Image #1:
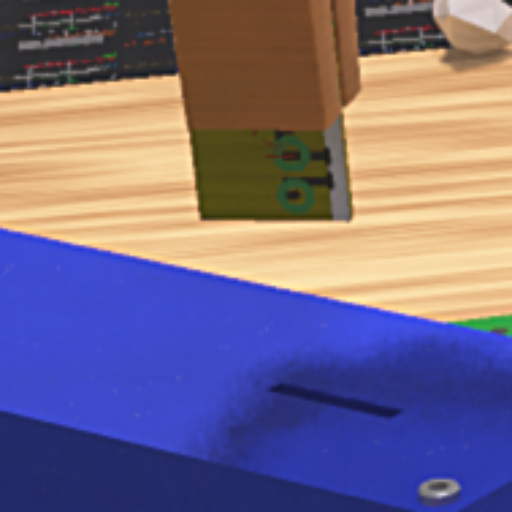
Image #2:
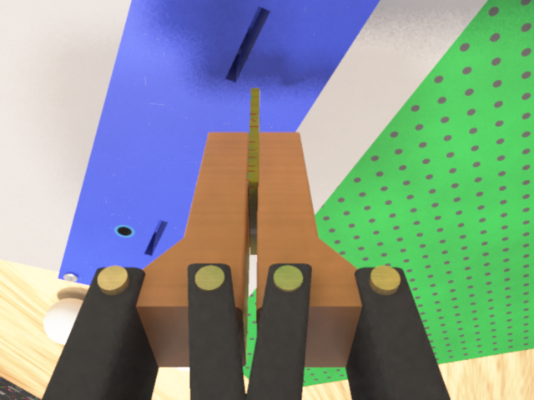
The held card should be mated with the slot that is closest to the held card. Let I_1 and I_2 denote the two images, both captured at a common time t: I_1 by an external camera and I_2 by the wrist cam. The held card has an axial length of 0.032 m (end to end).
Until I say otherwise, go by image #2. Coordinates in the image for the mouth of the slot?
[246, 47]

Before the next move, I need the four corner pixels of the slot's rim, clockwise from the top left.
[258, 6], [270, 11], [235, 83], [225, 79]

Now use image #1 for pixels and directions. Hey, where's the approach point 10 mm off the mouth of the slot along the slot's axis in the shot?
[327, 340]

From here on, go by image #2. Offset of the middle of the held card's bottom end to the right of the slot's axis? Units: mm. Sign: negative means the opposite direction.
3

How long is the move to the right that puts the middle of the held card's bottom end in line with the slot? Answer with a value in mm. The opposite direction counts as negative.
-3

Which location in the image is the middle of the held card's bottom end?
[256, 126]

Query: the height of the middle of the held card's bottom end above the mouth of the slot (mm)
31 mm

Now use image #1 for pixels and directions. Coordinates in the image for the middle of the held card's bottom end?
[276, 219]

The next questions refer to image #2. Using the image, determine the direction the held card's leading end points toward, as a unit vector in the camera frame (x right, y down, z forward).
[0.00, -0.73, 0.68]

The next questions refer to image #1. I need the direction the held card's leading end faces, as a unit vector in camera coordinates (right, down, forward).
[0.04, 0.90, 0.44]

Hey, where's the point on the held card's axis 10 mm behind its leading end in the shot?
[269, 156]

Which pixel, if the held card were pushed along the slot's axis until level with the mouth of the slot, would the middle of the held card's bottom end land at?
[300, 406]

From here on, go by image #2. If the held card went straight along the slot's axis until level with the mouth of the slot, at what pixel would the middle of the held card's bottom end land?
[256, 61]

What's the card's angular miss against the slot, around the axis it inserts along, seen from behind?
25 degrees counterclockwise

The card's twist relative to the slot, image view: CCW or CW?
CCW

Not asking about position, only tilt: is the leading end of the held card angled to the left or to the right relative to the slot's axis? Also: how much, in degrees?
right, 1°

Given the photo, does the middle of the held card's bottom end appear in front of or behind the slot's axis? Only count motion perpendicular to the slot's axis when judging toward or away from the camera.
behind

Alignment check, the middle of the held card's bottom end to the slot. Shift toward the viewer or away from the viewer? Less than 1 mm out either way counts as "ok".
toward

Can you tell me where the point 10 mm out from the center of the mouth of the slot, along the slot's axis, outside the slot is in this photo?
[246, 66]

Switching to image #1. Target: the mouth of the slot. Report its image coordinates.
[335, 400]

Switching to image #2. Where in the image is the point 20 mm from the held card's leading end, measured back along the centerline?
[254, 181]

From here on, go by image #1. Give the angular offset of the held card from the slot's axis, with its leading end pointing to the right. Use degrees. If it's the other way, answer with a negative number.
-1
